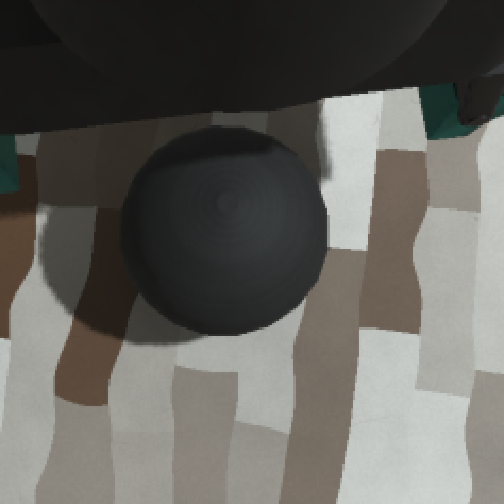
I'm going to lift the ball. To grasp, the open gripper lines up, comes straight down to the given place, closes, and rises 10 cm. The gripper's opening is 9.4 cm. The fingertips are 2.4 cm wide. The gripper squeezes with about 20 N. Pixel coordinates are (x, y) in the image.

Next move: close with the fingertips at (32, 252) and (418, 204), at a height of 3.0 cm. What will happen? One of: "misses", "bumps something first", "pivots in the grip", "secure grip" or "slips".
secure grip
